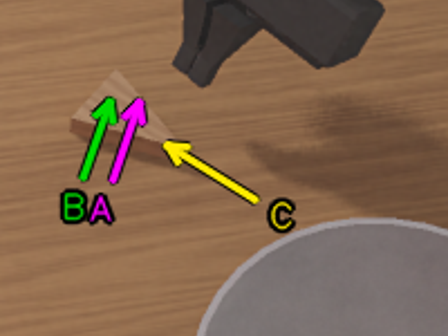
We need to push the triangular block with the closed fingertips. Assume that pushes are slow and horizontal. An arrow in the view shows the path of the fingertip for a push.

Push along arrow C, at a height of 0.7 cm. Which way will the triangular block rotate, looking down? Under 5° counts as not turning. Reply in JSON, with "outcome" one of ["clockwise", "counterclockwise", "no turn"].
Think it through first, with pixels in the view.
The push goes from [255, 199] to [167, 145].
In the view, it goes mostly left.
The center of mass is at [122, 118].
The push's line passes through the center of mass.
Pushing left, through the center of mass, slides it with almost no turn.
Answer: {"outcome": "no turn"}
